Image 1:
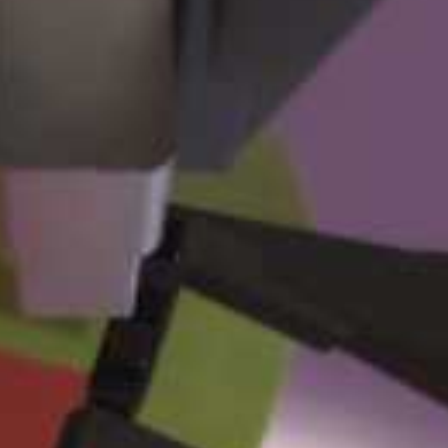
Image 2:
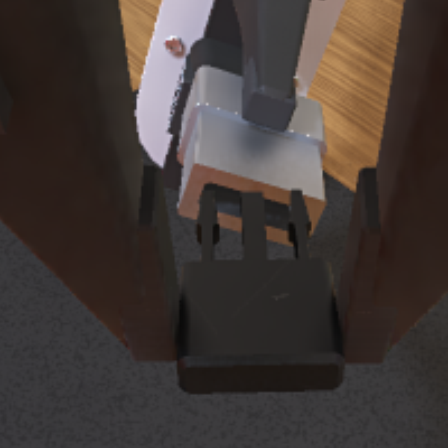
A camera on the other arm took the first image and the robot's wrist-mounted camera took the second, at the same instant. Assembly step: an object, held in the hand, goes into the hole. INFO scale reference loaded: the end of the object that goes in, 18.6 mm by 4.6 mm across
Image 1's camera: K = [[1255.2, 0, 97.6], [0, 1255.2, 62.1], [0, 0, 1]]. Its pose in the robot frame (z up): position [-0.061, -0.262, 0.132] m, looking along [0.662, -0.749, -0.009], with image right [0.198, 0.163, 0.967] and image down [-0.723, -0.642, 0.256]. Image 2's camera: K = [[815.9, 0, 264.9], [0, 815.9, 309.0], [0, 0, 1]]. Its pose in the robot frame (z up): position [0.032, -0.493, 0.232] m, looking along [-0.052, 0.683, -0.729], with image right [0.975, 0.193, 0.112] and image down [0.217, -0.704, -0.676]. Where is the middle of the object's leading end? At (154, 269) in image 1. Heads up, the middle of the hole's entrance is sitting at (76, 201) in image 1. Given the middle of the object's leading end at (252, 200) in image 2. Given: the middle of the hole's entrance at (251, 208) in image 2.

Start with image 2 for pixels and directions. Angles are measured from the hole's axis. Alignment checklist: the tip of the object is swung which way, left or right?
left

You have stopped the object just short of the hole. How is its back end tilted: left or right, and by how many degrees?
Right, 2.1°

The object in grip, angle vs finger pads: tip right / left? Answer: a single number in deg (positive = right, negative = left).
-2.5

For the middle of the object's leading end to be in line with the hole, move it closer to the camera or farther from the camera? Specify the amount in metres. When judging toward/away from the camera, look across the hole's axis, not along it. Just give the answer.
0.010 m farther

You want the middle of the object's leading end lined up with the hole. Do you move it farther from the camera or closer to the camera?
farther

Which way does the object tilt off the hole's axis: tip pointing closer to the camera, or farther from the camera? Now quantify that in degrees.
2.5° closer

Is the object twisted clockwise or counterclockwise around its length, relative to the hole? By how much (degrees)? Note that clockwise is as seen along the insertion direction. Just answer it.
18.5° counterclockwise

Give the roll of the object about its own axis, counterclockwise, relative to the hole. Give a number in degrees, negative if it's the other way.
18.5
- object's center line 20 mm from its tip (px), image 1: (139, 319)
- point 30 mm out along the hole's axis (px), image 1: (73, 299)
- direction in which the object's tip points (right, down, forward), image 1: [0.05, -0.47, -0.88]
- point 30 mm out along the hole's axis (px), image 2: (250, 314)
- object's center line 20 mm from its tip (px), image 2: (256, 279)
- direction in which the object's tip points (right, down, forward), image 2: [-0.04, -0.69, 0.72]
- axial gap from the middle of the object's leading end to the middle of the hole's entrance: 0.012 m
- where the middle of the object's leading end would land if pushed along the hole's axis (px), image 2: (252, 163)
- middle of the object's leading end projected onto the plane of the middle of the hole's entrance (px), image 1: (161, 227)

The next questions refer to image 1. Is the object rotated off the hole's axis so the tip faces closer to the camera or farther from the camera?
closer
